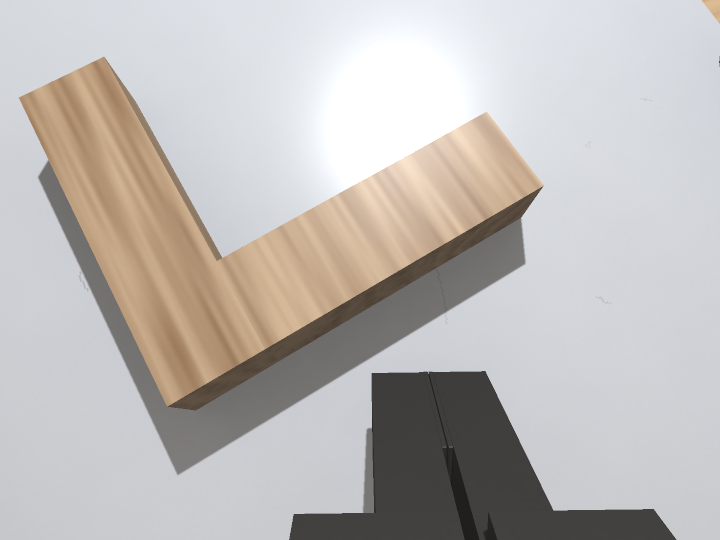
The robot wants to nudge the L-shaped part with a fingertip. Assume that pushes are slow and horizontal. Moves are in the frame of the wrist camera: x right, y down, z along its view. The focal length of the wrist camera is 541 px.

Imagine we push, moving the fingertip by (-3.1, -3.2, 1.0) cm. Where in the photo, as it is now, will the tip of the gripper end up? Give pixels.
(297, 273)

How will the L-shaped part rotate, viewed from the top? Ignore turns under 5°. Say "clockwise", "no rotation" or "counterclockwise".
no rotation

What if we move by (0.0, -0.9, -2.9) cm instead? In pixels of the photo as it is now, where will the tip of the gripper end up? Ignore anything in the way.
(447, 408)
